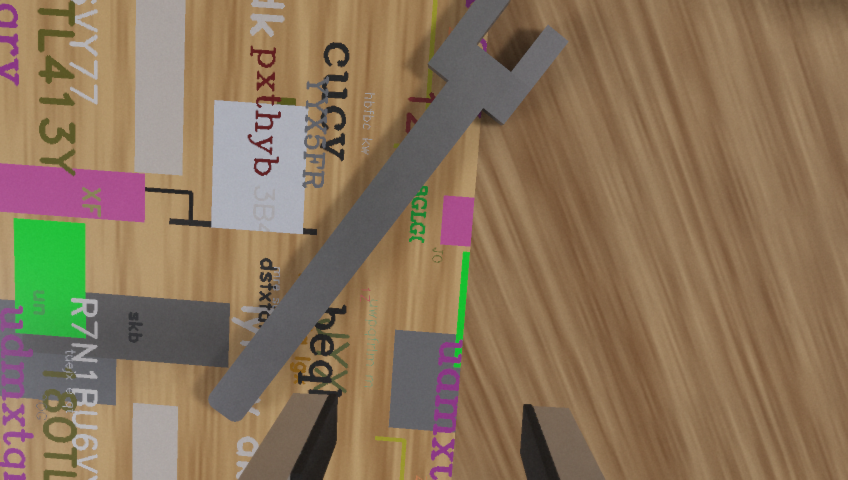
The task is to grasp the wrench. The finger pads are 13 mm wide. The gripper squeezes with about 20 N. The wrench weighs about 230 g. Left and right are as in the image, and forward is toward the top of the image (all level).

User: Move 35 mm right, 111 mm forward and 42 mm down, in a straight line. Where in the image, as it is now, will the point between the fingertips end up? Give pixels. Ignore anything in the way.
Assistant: [552, 1]

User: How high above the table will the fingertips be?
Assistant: 40 mm

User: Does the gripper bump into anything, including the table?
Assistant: No.

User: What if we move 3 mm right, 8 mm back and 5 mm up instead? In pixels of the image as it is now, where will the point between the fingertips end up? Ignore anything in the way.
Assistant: [441, 461]

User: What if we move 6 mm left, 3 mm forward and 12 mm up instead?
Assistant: [401, 431]

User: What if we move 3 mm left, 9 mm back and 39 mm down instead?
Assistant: [421, 395]

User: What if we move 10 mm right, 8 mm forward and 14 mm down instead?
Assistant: [468, 374]

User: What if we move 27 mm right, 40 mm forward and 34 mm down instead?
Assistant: [523, 245]

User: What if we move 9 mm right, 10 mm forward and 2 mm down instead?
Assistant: [463, 383]
